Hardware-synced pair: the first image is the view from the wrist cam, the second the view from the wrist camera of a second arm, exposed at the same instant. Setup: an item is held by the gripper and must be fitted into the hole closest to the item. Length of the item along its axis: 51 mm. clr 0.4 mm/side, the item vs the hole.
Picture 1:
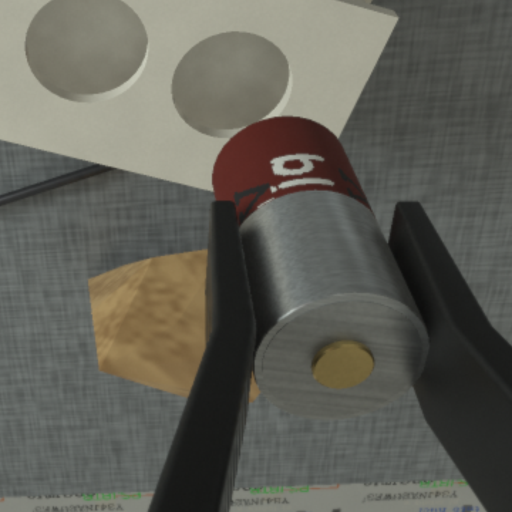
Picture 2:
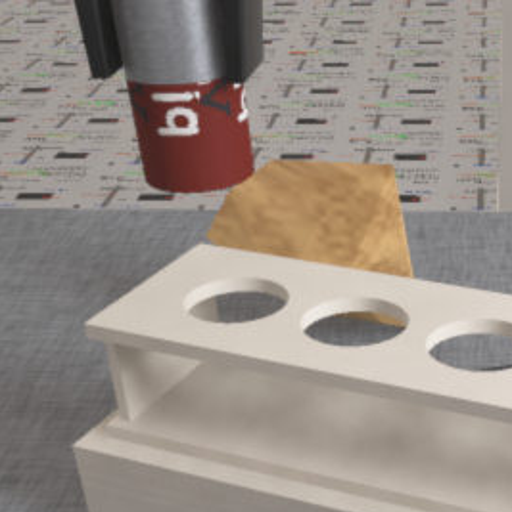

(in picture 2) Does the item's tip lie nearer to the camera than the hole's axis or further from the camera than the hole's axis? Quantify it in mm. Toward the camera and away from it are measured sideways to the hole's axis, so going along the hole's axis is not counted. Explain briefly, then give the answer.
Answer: Picture 2: leading end at [200, 175], hole at [236, 299]
Picture 1: leading end at [278, 173], hole at [231, 86]
Let g be the gap along the axis, d the offset away from picture 2's camera, and s the offset to the right in picture 2
s ≈ -4.7 mm
In picture 2 it looks 29.9 mm out along the axis: 0.91 g + 0.42 d = 29.9
In picture 1 it looks 18.4 mm out along the axis: 0.48 g + 0.87 d + 0.02 s = 18.4
Solving: g = 30.9 mm, d = 4.2 mm
=> Further, 4.2 mm

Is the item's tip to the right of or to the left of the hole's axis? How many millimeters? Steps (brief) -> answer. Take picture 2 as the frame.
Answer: Leading end at [200, 175], hole at [236, 299]
Gap along the axis ≈ 31.3 mm
Pushed straight in, it lands at [217, 294]
Its miss has a component of 18.6 px to the left
Scale that way ≈ 3.97 px/mm
Offset = 18.6 / 3.97 = 4.7 mm
=> Left, 4.7 mm

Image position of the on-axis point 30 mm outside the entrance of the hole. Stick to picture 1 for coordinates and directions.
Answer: [249, 159]

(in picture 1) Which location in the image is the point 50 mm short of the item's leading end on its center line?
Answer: [341, 361]

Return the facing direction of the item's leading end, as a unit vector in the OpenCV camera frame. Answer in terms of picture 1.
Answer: [-0.02, -0.54, 0.84]

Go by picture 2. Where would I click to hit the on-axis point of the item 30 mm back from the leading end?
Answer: [179, 43]

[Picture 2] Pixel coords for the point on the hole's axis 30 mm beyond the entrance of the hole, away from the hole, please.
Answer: [221, 184]

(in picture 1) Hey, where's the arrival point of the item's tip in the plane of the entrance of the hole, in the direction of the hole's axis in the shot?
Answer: [256, 95]

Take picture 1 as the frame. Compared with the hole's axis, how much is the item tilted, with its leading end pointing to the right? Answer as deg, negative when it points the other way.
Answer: -1

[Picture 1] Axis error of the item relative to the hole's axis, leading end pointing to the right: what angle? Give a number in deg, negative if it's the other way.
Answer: -1
